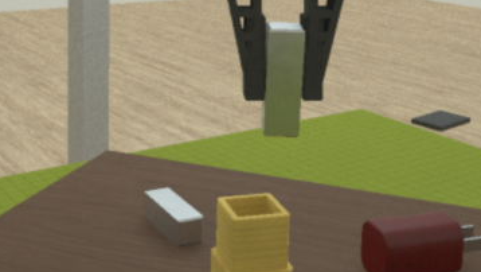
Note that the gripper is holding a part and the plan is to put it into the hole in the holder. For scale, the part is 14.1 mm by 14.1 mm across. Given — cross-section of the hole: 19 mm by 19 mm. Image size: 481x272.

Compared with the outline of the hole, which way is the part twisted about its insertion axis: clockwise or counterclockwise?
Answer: It's twisted clockwise.

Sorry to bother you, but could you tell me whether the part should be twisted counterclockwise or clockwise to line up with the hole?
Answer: Counterclockwise

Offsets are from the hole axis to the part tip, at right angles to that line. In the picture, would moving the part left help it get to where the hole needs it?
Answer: Yes

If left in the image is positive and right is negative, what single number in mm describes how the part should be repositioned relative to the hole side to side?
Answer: +9.7 mm
